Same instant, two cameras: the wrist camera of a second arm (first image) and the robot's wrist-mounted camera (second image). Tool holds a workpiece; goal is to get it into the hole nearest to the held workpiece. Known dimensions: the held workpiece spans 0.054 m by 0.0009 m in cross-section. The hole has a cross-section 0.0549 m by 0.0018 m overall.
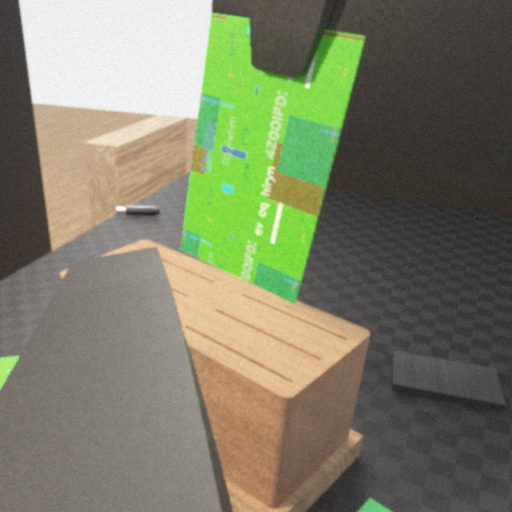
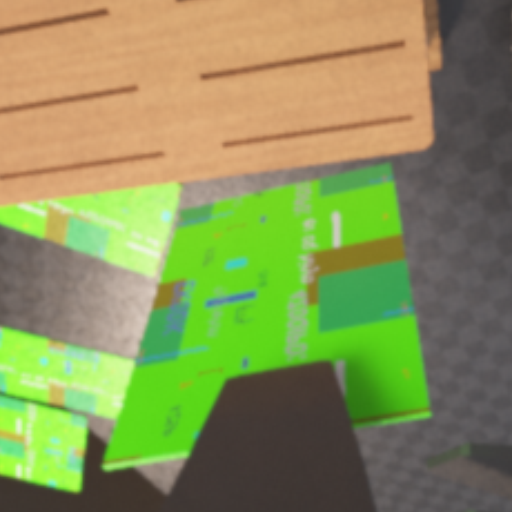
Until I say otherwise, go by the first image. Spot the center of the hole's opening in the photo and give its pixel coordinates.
(234, 351)
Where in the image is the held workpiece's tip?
(234, 274)
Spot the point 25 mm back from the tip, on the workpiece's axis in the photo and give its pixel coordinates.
(245, 213)
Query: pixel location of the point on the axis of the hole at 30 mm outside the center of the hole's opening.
(238, 286)
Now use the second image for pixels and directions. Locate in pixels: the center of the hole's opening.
(314, 131)
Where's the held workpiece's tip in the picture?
(283, 188)
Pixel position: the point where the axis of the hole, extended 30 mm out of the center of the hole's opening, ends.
(304, 190)
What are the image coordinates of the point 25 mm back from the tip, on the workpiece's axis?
(278, 240)
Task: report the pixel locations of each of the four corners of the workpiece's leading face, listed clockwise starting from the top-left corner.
(185, 208), (384, 163), (385, 167), (187, 211)
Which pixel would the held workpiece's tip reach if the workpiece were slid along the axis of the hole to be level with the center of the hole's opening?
(296, 125)
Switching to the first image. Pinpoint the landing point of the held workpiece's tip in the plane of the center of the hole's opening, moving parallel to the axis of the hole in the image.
(230, 344)
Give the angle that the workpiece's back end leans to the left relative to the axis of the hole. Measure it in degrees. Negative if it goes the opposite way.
-7
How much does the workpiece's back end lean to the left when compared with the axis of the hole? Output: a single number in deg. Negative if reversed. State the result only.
-7
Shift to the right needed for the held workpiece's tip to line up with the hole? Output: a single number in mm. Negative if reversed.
2.1
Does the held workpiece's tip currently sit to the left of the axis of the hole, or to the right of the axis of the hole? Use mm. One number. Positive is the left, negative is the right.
2.1
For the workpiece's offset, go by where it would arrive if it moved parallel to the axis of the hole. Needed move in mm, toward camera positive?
5.0 mm
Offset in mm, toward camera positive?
-5.0 mm
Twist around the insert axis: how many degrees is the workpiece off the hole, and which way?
3°, counterclockwise
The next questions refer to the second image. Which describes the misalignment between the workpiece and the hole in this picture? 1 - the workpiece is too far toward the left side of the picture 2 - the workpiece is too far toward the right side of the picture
1
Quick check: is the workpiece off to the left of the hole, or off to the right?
It's off to the left.
